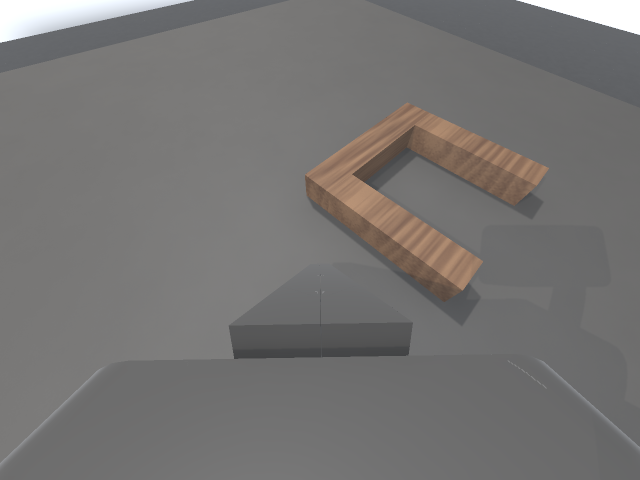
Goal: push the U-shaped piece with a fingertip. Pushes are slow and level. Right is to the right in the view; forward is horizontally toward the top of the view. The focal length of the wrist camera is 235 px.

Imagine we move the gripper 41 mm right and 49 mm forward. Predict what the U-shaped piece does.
It slides along with almost no turn.
